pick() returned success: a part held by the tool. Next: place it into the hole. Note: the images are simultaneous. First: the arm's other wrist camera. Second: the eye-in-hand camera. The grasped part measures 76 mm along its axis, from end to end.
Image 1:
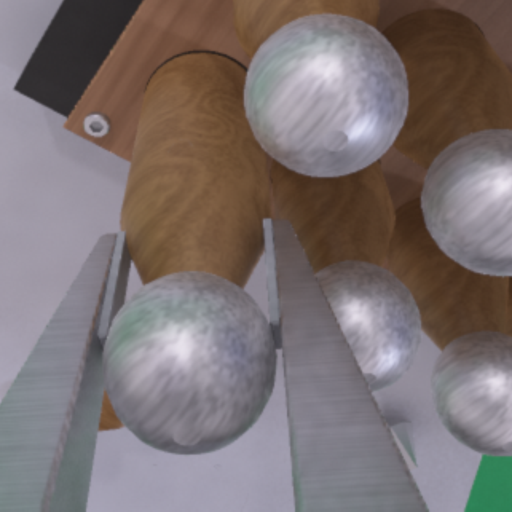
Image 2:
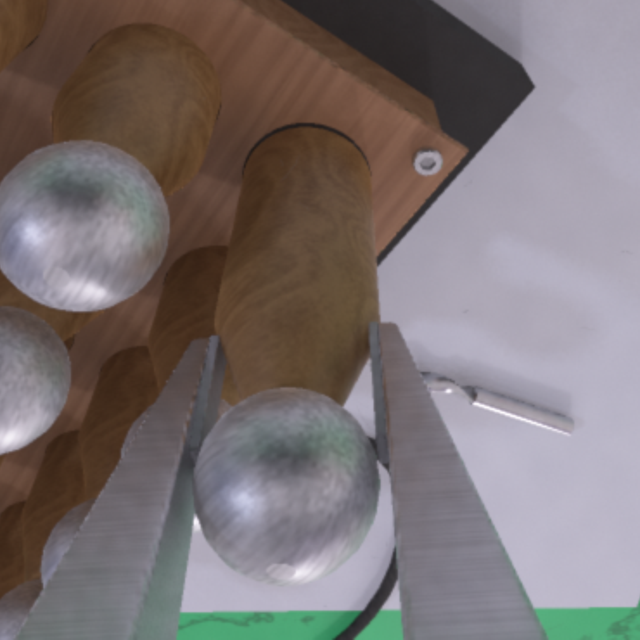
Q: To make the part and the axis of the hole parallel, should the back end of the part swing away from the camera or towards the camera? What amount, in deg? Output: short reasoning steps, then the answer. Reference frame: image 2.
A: Leading end at (307, 182)
50 mm back along its center line: (293, 384)
If it were straight, that would be at (297, 374)
The difference has a component of 10.4 px away from the camera
At about 5.51 px/mm, that's 10.4 / 5.51 = 1.9 mm
Its back end leans asin(1.9 / 50) = 2° that way, so its leading end points towards the camera
Final answer: Towards, 2 degrees
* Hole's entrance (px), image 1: (202, 103)
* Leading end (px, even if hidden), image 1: (202, 104)
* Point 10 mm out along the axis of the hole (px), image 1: (201, 129)
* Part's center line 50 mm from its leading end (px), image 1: (194, 274)
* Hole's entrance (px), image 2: (306, 181)
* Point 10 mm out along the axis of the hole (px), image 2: (305, 209)
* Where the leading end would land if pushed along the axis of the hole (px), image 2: (307, 181)
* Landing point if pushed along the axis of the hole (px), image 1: (202, 103)
